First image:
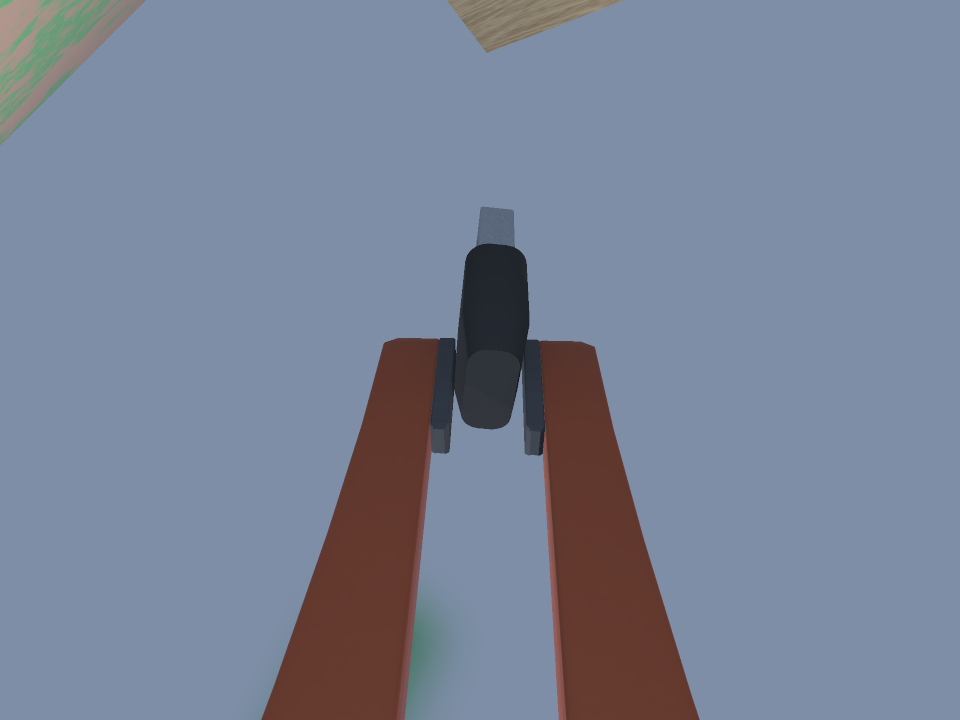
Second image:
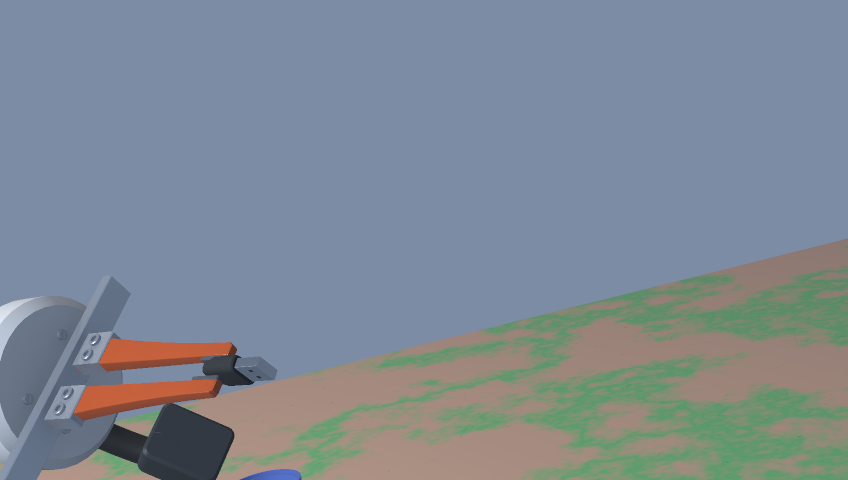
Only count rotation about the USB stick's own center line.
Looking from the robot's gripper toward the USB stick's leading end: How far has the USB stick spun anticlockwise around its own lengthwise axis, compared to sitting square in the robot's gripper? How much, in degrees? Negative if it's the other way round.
-6
